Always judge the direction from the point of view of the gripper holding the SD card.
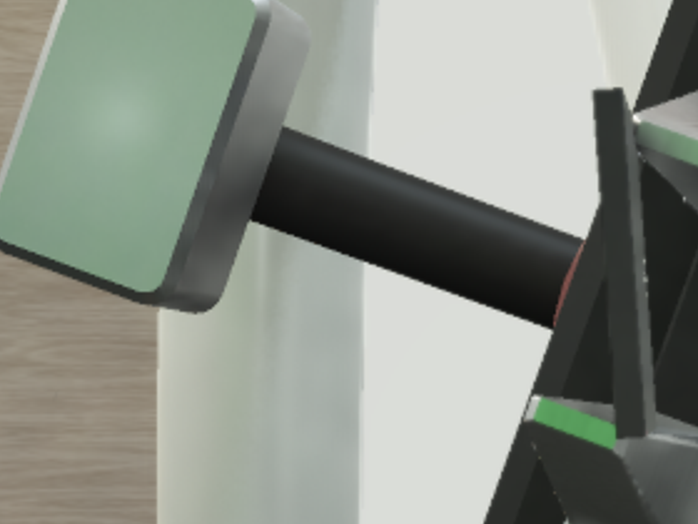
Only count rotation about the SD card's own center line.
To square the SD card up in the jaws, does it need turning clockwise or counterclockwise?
Counterclockwise
